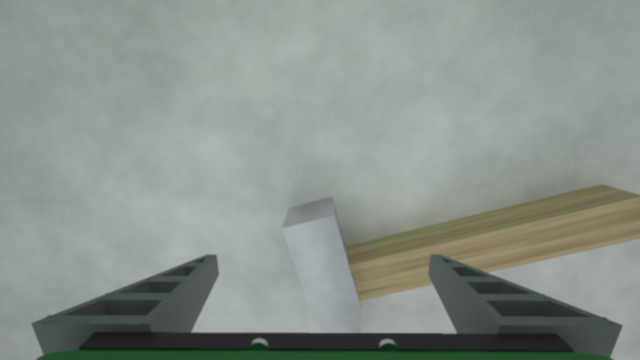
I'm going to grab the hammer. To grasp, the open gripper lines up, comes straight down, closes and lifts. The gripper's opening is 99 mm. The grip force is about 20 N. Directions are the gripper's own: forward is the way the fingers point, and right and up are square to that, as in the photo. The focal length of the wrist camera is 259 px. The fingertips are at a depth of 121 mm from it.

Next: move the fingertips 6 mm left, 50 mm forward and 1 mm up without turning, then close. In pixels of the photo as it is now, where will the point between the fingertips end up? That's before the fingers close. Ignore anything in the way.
(313, 218)

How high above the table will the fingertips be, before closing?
14 mm

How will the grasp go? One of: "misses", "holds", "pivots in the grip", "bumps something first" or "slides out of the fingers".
pivots in the grip
